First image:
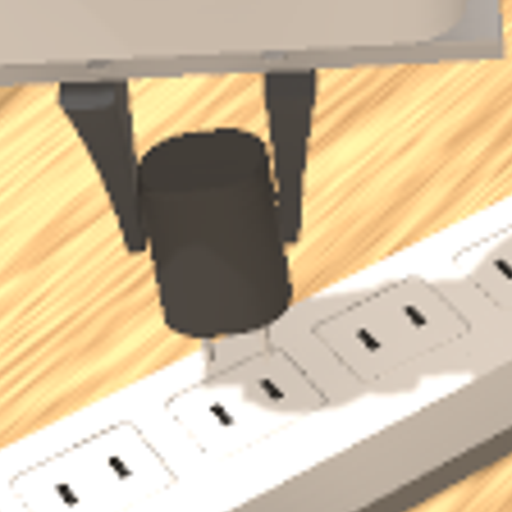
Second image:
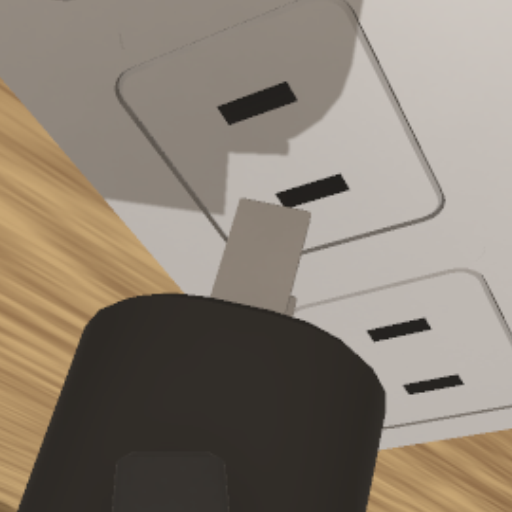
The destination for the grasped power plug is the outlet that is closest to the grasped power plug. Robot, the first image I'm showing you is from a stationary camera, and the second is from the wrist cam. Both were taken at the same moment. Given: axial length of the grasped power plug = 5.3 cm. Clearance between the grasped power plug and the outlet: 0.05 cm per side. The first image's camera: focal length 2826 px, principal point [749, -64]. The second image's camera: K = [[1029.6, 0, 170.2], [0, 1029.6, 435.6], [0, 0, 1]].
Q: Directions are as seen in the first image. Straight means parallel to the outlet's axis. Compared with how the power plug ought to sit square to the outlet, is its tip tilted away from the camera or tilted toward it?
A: Toward it

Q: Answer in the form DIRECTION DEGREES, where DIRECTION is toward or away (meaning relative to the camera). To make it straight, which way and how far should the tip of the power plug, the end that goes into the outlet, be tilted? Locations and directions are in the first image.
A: away 8

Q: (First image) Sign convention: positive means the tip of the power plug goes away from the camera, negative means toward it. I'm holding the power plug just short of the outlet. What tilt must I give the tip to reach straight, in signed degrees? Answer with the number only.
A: 8

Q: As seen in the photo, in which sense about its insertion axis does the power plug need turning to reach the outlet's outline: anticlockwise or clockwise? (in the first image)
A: anticlockwise

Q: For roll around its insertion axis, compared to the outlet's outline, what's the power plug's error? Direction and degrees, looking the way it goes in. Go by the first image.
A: Clockwise 31°
